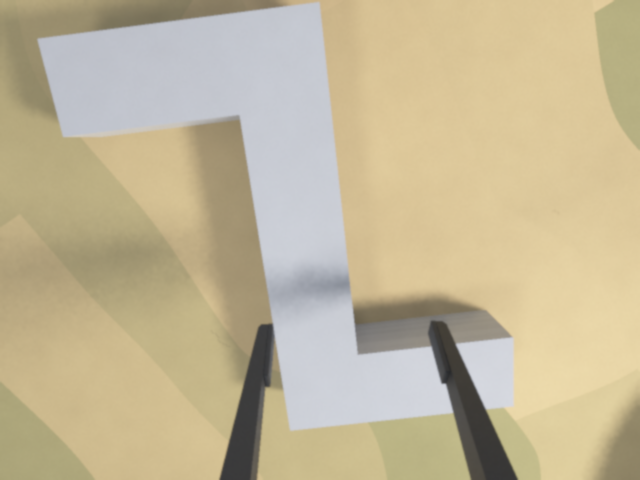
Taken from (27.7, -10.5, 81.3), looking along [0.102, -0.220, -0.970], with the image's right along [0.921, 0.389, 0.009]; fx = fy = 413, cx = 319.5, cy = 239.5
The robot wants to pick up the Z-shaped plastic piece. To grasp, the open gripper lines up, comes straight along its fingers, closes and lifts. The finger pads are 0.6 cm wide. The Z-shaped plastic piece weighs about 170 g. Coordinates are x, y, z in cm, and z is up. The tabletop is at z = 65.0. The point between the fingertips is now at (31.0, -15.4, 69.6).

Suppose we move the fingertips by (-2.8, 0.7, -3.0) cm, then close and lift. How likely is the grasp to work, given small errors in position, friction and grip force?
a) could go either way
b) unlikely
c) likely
a
